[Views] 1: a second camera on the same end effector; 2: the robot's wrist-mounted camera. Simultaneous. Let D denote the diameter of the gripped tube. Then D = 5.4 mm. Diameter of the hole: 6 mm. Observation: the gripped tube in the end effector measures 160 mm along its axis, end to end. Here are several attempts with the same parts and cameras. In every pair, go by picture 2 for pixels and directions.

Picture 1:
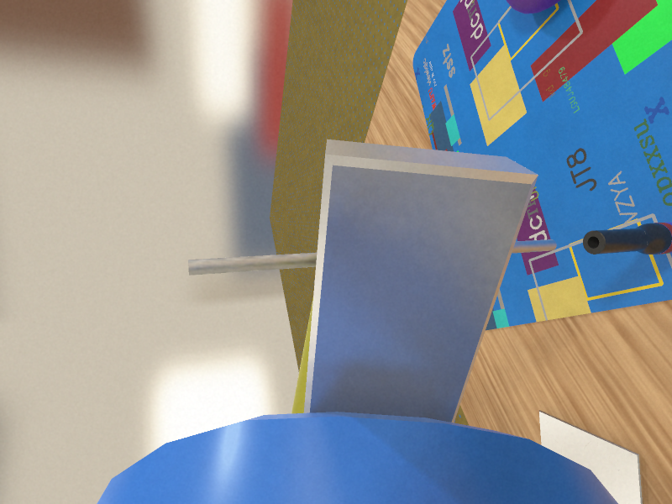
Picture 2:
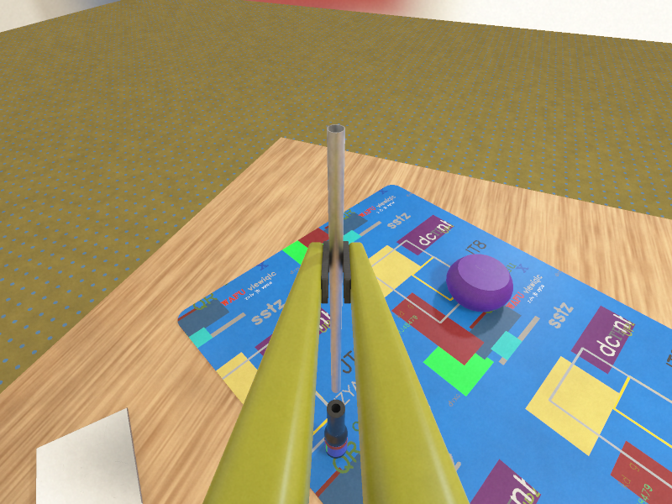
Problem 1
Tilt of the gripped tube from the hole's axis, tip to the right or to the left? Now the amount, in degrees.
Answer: 0 degrees
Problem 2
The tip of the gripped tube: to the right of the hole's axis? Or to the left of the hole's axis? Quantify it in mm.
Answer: 0 mm
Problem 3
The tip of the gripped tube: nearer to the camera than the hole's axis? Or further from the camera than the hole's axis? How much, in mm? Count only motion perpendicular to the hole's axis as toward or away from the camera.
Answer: 0 mm
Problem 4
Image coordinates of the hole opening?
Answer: (336, 408)
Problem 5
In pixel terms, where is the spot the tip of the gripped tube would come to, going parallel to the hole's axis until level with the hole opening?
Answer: (336, 408)

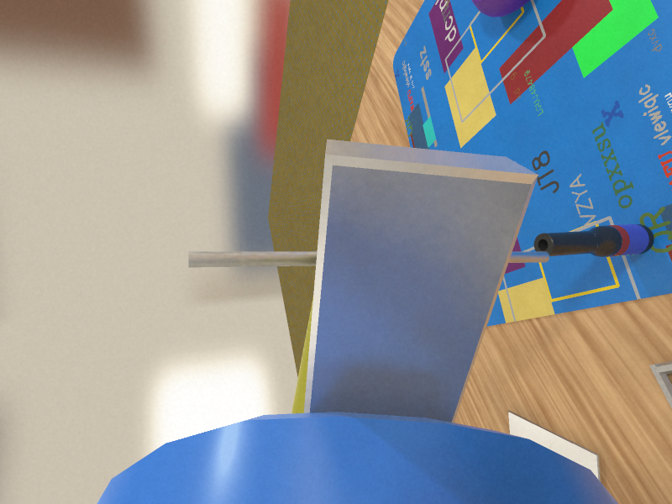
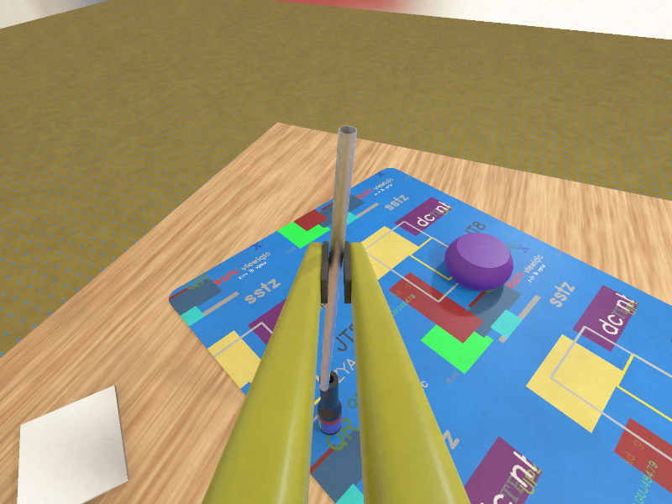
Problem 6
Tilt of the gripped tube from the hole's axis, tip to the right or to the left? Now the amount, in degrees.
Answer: 4 degrees left
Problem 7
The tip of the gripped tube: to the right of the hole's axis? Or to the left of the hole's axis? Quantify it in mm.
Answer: 3 mm left
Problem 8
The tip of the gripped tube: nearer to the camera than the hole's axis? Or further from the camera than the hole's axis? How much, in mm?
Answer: 7 mm nearer
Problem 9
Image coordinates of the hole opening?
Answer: (328, 379)
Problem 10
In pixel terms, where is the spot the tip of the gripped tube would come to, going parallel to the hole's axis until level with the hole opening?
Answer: (324, 390)

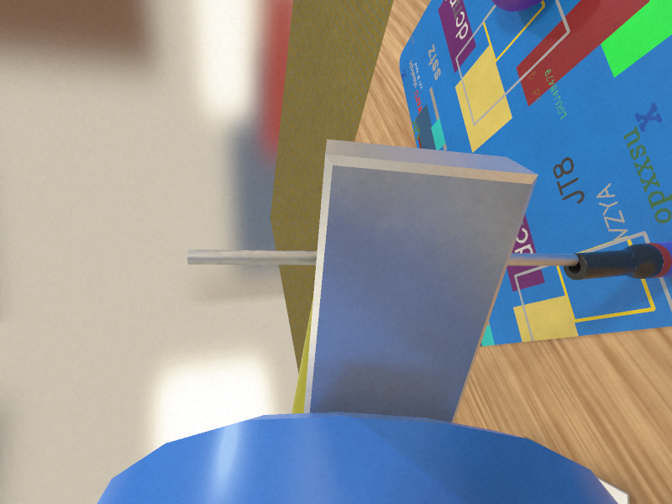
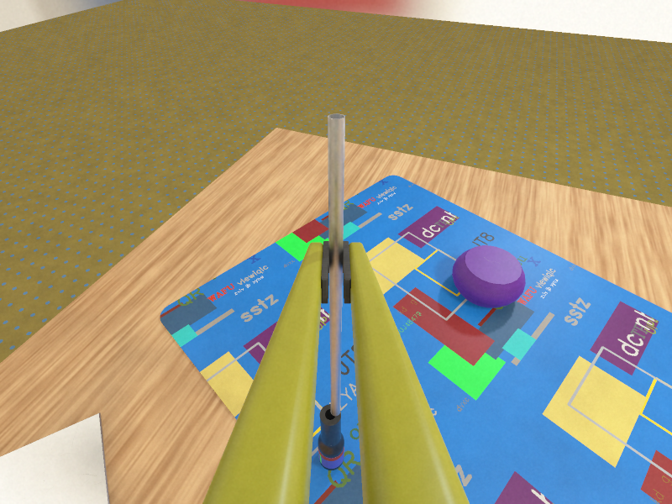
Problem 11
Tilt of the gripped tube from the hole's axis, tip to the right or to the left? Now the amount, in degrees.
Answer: 0 degrees
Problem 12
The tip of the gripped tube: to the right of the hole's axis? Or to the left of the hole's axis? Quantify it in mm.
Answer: 3 mm right
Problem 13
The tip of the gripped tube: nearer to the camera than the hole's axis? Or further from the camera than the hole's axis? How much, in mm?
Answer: 1 mm further
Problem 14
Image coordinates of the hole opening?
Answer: (330, 414)
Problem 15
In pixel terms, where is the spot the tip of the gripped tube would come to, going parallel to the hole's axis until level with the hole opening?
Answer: (335, 411)

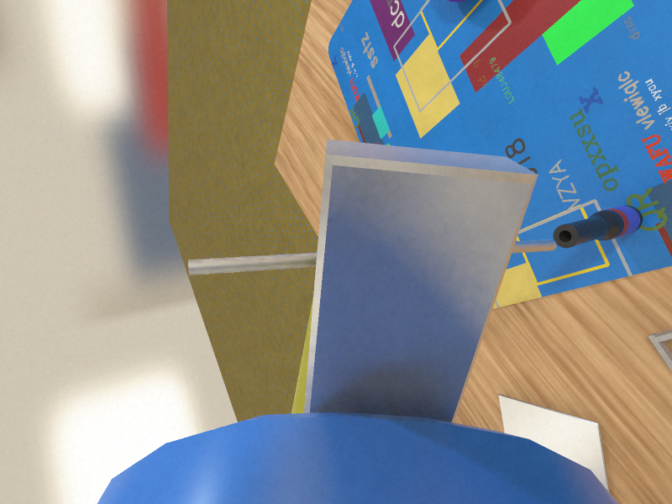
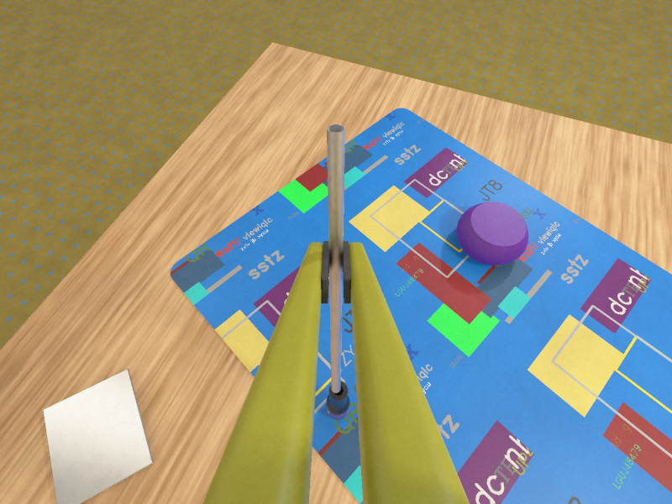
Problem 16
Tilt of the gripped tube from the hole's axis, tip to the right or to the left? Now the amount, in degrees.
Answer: 0 degrees
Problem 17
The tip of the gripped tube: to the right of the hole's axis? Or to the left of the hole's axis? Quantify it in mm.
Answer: 2 mm left
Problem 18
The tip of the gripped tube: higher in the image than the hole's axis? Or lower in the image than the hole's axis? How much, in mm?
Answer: 2 mm lower
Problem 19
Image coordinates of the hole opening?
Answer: (338, 390)
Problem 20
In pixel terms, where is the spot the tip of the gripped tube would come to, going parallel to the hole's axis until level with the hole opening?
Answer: (335, 393)

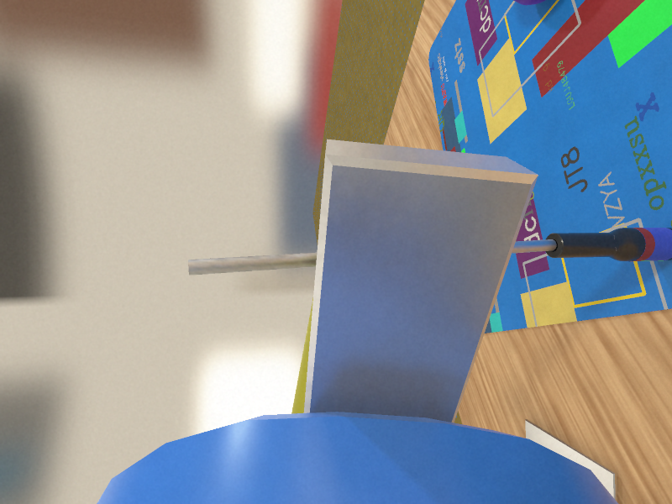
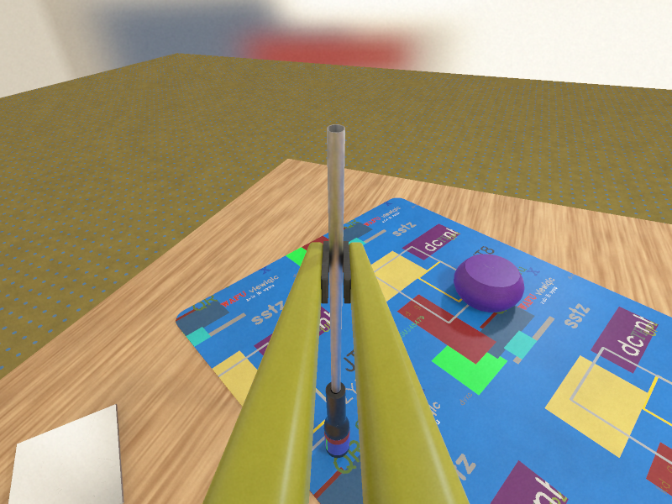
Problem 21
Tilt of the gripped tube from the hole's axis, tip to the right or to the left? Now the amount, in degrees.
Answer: 1 degree left
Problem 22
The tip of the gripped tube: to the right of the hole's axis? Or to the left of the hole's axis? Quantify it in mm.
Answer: 0 mm
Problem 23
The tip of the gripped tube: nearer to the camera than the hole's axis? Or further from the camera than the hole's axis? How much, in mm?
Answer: 0 mm
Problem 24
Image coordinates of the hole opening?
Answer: (335, 389)
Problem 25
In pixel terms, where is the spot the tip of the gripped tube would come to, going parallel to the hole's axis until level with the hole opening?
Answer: (336, 389)
